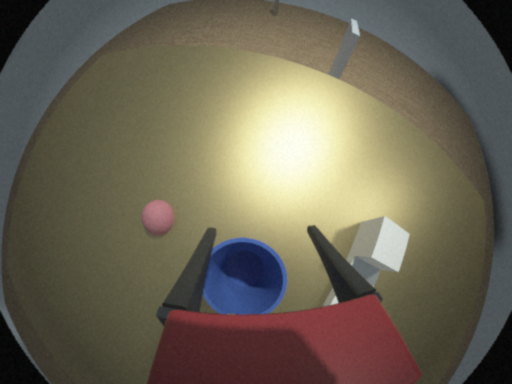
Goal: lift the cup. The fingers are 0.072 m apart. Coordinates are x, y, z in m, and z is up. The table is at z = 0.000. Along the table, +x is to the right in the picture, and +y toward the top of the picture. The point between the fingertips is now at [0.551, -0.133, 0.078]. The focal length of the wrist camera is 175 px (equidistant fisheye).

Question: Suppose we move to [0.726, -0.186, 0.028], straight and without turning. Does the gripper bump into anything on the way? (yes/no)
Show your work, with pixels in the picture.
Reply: Path of the gripper's tip: [262, 230] to [388, 264]
Height above the table: 0.078 m to 0.028 m
After 0.018 m, a finger hits the cup at [236, 241].
Answer: yes

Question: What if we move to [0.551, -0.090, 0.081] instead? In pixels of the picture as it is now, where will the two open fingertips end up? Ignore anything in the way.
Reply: [218, 177] and [305, 177]

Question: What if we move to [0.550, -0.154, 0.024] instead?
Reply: [223, 253] and [290, 251]

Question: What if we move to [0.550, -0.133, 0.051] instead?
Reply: [220, 232] and [296, 230]

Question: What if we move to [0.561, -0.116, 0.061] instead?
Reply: [230, 212] and [309, 211]

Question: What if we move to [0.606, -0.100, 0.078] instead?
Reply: [285, 191] and [357, 190]

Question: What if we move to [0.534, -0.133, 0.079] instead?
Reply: [194, 230] and [286, 229]

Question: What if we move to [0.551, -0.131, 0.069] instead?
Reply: [218, 229] and [303, 227]
